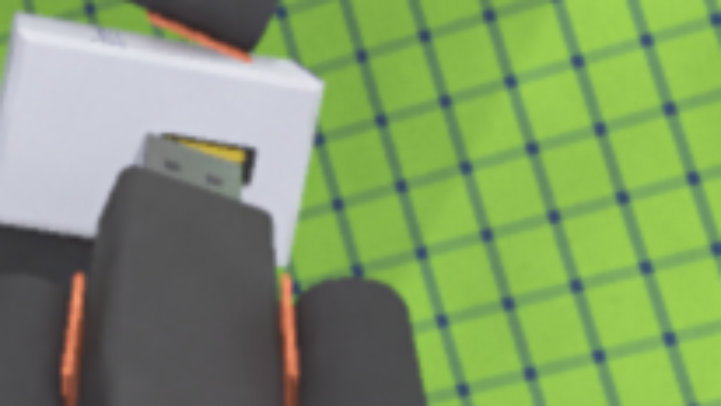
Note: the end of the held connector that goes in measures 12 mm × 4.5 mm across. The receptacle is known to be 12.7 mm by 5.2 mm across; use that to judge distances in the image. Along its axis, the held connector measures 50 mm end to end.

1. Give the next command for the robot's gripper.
Tilt the held connector's tail end 8° right and 19° up in the image, pivoting on its tip. Roll it 9° counterclockwise, as seen from its tail end. Shift the held connector 4.1 mm right and 2.6 mm down in the image. Then guide it straight in.
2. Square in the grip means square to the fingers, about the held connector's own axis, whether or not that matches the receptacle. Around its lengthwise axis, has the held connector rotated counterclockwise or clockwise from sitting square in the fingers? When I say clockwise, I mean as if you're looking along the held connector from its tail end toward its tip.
clockwise
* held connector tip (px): (186, 162)
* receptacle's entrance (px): (205, 159)
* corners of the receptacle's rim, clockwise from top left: (160, 131), (258, 147), (250, 187), (152, 171)
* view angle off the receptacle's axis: 15°
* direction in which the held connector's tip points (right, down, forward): [-0.01, -0.39, 0.92]
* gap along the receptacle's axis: 12.3 mm
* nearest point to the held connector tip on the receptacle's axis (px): (221, 182)
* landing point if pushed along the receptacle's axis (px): (173, 140)
